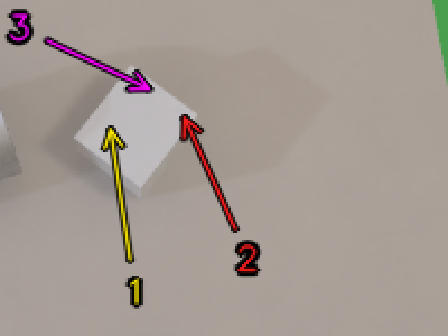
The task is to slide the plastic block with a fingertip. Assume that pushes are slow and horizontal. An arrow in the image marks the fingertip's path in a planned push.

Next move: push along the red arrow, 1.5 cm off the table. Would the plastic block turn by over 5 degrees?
Yes
